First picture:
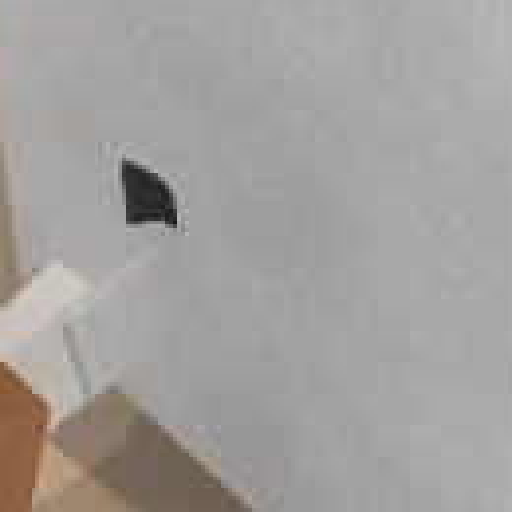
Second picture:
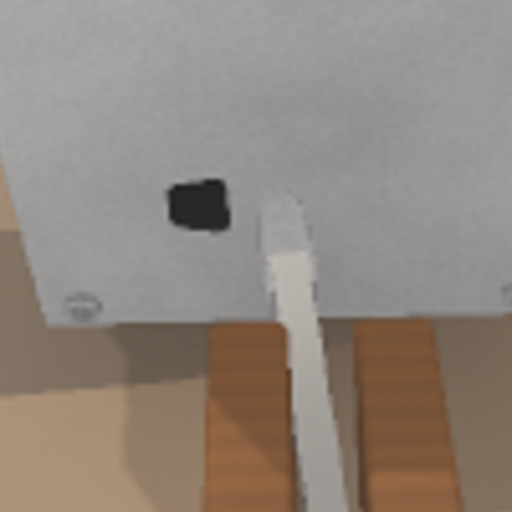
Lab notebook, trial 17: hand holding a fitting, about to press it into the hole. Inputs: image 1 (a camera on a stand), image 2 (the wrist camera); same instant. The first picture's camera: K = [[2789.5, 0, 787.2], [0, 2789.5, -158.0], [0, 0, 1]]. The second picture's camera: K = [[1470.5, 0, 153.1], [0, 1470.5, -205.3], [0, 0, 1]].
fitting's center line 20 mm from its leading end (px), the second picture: (306, 387)

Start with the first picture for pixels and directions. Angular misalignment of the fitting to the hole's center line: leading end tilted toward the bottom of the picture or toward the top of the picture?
up
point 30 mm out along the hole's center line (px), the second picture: (197, 468)
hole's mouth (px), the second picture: (198, 206)
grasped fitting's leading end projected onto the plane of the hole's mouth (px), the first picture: (221, 218)
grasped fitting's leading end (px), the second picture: (278, 202)
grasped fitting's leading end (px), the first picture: (174, 246)
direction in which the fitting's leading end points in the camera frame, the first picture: [0.61, -0.54, 0.58]
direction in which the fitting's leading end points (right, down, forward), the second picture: [-0.08, -0.73, 0.68]

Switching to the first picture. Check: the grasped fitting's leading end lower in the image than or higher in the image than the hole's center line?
lower

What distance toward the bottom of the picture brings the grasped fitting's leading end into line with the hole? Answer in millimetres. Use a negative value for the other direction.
-3
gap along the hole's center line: 4 mm
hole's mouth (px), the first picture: (151, 217)

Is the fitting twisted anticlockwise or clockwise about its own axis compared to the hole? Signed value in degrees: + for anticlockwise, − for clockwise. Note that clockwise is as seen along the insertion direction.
0
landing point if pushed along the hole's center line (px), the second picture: (276, 170)

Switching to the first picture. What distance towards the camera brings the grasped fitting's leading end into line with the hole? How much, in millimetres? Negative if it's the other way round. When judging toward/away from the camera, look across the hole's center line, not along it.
-11

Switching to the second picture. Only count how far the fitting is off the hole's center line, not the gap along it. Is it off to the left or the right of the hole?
right

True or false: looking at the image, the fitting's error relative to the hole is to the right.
True

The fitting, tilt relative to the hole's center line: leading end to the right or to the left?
left

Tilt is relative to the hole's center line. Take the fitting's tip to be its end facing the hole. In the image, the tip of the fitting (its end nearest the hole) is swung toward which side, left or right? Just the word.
left
